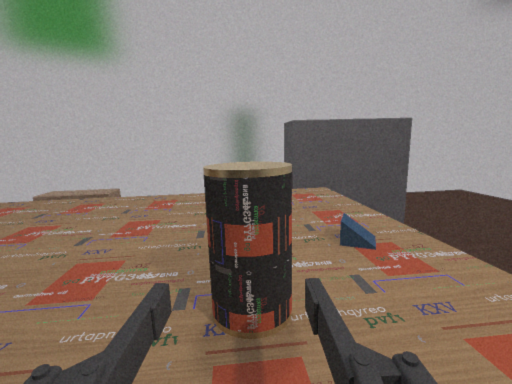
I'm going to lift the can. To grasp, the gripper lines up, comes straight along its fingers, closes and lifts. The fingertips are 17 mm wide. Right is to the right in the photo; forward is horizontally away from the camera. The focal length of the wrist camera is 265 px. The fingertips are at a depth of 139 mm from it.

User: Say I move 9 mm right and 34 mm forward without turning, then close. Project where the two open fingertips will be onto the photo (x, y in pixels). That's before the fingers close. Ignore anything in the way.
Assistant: [200, 265] and [308, 262]

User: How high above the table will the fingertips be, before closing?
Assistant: 61 mm

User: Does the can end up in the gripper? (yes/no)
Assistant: no
